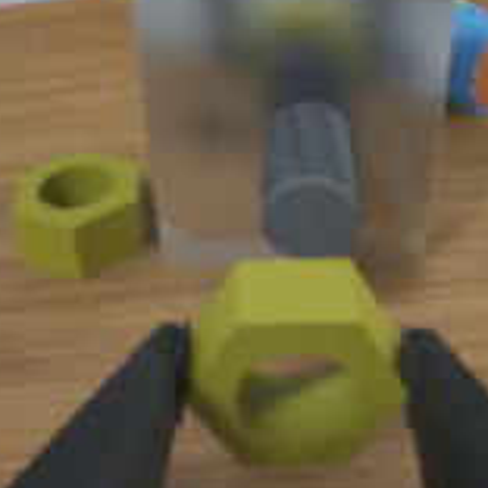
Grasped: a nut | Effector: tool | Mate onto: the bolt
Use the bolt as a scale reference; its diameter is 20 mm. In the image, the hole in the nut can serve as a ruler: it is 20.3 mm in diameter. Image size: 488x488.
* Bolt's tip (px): (310, 223)
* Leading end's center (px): (293, 334)
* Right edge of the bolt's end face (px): (357, 223)
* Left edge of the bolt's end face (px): (262, 222)
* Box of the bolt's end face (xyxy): [262, 183, 357, 259]
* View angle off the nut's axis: 39°
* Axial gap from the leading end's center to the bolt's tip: 21.6 mm
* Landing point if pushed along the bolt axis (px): (294, 257)
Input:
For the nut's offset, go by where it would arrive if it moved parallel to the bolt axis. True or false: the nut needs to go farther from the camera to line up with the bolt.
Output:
False
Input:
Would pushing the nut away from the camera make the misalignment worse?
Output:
Yes
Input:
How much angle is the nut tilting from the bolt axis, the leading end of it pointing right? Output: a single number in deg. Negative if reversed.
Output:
-3
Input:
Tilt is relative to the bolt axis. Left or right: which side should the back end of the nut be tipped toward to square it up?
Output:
Left
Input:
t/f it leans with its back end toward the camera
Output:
true
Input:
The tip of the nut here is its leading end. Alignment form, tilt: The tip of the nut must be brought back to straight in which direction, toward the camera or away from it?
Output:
The tip must be brought back 5° toward the camera.
